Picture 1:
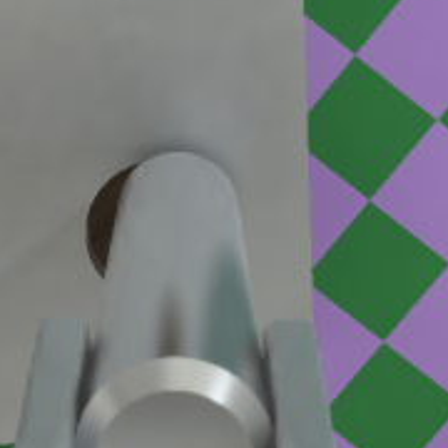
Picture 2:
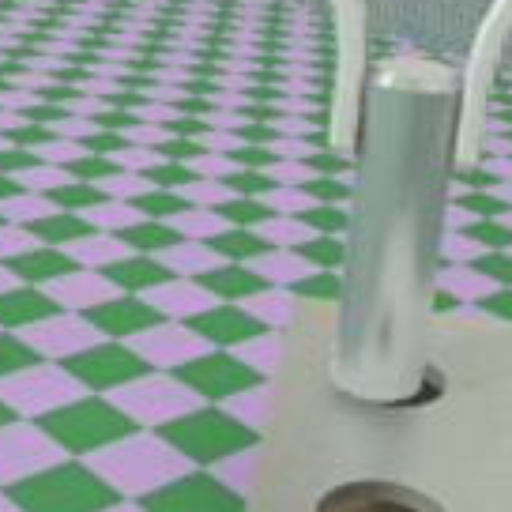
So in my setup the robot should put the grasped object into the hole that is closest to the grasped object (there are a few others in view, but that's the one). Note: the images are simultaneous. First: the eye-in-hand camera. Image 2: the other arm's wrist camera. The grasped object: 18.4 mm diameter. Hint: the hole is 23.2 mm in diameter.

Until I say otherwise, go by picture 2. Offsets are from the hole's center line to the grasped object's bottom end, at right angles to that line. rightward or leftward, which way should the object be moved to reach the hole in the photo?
rightward
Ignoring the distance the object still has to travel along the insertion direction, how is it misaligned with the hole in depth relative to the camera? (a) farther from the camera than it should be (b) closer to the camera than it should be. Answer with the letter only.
b
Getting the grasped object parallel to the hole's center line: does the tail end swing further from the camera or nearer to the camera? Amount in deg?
0°
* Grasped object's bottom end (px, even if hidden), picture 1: [178, 206]
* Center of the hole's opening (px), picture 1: [160, 233]
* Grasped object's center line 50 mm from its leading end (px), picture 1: [176, 371]
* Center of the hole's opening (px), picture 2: [390, 377]
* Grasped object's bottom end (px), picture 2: [375, 385]
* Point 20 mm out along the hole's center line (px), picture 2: [402, 289]
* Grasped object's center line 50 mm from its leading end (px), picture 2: [405, 152]
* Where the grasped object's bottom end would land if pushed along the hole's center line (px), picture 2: [375, 386]
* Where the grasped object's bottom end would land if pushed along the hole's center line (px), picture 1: [178, 205]
